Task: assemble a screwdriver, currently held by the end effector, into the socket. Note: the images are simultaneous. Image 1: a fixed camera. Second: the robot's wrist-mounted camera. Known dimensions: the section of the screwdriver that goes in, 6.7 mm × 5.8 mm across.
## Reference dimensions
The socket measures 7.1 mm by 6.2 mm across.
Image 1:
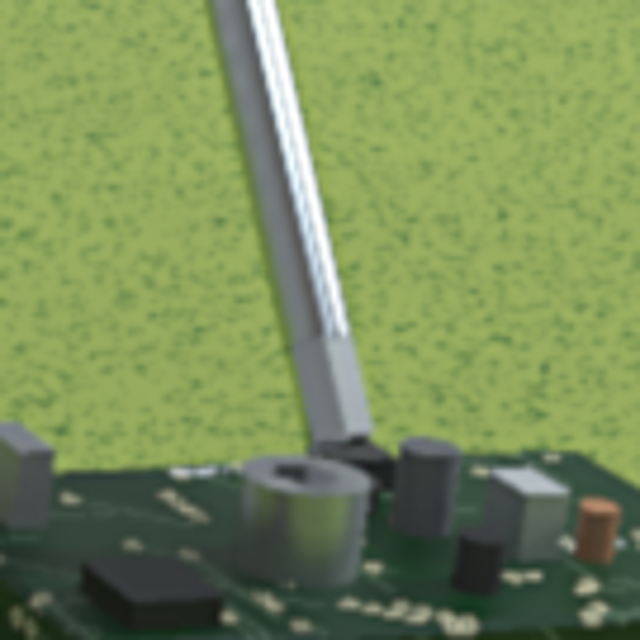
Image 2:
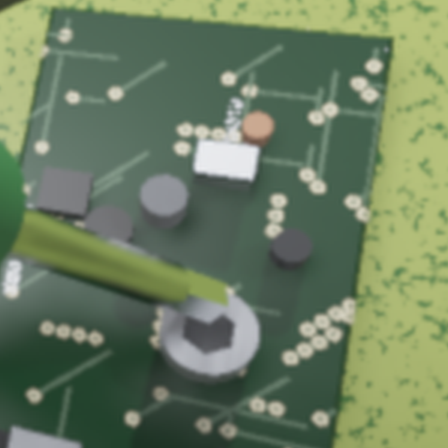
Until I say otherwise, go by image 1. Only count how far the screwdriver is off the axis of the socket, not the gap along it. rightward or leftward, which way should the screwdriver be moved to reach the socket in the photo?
leftward

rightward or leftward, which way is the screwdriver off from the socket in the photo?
rightward

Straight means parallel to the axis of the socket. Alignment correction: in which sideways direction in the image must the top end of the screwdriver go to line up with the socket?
Right

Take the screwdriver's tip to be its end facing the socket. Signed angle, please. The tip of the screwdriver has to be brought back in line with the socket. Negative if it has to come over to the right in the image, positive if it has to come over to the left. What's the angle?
20°

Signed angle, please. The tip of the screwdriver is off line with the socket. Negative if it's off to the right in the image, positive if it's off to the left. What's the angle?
-20°

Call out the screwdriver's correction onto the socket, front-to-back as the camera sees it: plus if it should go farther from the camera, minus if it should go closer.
-2.6 mm

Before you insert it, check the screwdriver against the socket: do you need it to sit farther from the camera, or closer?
Closer

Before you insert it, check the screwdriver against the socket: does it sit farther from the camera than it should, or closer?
Farther

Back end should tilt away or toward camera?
toward

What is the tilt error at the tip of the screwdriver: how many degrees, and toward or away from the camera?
26° toward the camera
